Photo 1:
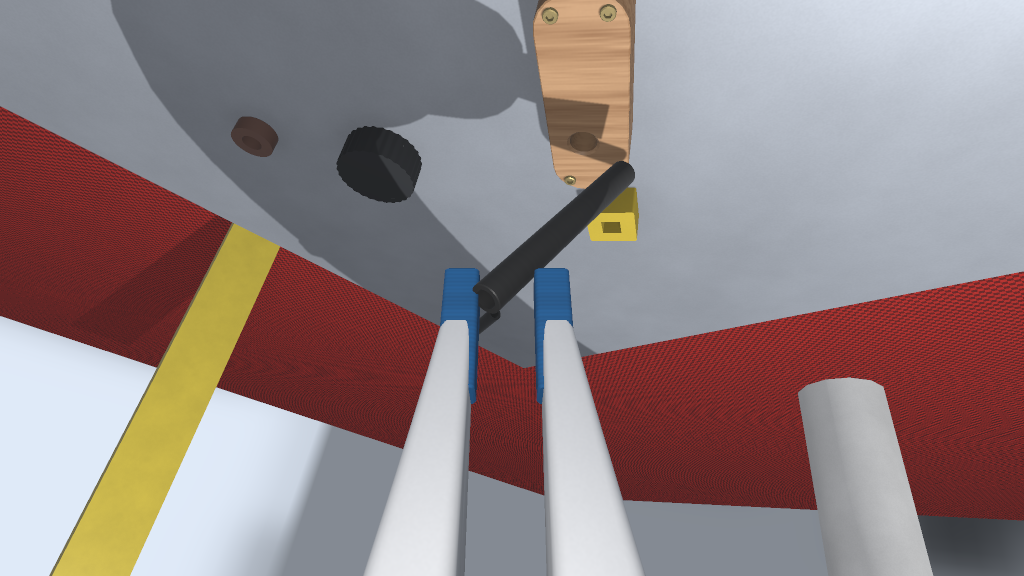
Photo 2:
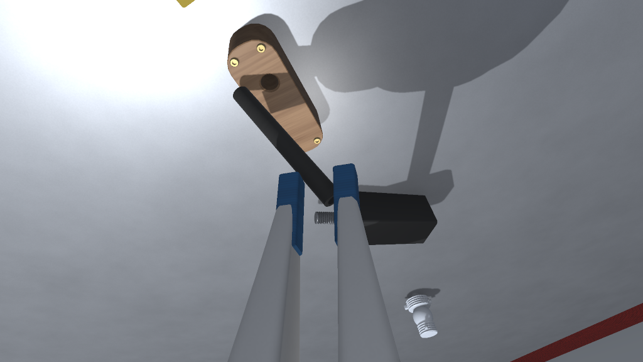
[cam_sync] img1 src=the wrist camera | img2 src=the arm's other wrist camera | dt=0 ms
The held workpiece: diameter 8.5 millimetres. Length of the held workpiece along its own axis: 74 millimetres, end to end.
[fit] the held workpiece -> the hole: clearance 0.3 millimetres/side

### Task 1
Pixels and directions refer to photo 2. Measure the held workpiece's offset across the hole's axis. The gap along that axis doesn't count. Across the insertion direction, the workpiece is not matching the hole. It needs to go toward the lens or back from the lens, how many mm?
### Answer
Toward the lens, 2 mm.

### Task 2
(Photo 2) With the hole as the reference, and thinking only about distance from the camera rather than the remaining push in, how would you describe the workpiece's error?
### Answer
Further from the camera than the target

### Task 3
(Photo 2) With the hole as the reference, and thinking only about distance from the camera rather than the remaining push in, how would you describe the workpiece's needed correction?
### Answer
Closer to the camera

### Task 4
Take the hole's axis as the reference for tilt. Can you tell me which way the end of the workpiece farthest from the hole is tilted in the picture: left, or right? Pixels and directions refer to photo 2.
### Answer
Right

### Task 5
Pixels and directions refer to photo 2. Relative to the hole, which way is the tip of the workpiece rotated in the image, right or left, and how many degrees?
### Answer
Left, 30 degrees

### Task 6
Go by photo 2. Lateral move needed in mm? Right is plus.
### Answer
14 mm

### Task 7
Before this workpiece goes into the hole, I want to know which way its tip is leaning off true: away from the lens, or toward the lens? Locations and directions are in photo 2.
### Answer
Toward the lens
